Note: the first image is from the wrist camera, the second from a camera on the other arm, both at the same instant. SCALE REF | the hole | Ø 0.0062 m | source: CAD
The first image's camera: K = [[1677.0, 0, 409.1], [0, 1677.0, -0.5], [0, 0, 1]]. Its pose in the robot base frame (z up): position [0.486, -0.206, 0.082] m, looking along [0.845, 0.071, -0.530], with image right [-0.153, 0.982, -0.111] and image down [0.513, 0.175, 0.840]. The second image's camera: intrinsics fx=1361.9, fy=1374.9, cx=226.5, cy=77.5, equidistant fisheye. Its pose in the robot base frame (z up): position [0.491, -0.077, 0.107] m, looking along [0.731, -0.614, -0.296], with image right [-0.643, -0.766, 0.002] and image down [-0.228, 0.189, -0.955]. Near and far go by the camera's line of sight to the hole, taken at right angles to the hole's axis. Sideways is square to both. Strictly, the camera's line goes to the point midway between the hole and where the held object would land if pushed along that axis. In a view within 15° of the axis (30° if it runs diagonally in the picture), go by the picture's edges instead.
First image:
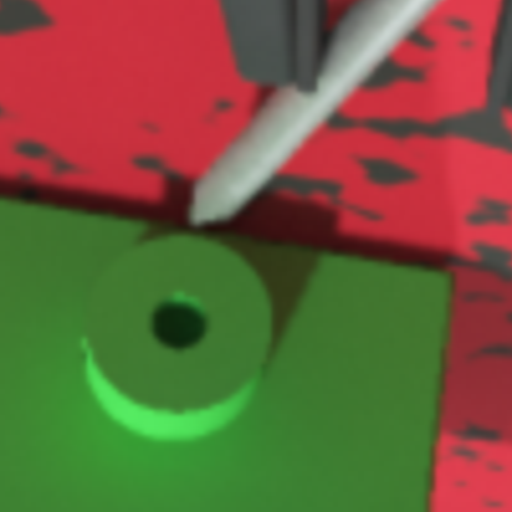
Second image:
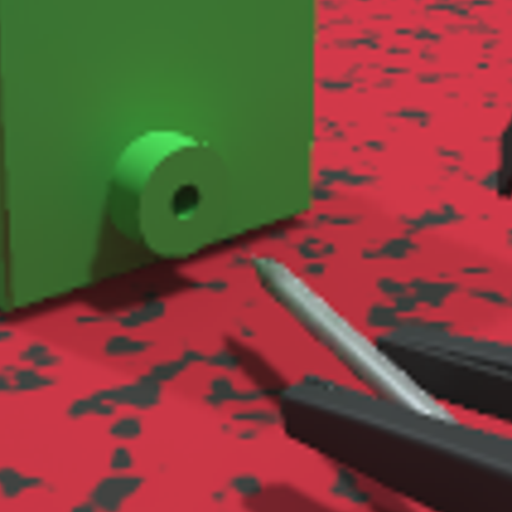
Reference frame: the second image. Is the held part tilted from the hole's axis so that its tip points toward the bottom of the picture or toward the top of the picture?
Up

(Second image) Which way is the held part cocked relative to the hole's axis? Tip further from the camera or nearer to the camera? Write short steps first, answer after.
Tip at [253, 258]
30 mm back along its center line: [340, 338]
If it were straight, that would be at [385, 322]
The difference has a component of 27.9 px nearer to the camera
At about 4.12 px/mm, that's 27.9 / 4.12 = 6.8 mm
Its back end leans asin(6.8 / 30) = 13° that way, so its tip points further from the camera
Answer: Further

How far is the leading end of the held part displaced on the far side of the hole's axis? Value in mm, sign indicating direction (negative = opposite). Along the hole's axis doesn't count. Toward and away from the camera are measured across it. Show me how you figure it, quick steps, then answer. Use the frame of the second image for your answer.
The second image: tip at [253, 258], hole at [185, 201]
The first image: tip at [195, 219], hole at [179, 322]
Let g be the gap along the axis, d the offset away from the second image's camera, and s the offset downward in the second image
s ≈ 3.7 mm
In the second image it looks 14.0 mm out along the axis: 0.69 g + 0.73 d - 0.01 s = 14.0
In the first image it looks 0.5 mm across the axis (right is positive): -0.78 d + 0.63 s = 0.5
Solving: g = 17.9 mm, d = 2.3 mm
Answer: 2.3
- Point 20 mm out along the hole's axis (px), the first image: [187, 251]
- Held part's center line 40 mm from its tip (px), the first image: [350, 50]
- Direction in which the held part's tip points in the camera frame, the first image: [-0.42, 0.45, 0.79]
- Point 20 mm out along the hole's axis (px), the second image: [262, 237]
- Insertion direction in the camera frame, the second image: [-0.64, -0.23, 0.73]
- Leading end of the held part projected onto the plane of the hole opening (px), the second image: [185, 225]
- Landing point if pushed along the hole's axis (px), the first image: [187, 285]
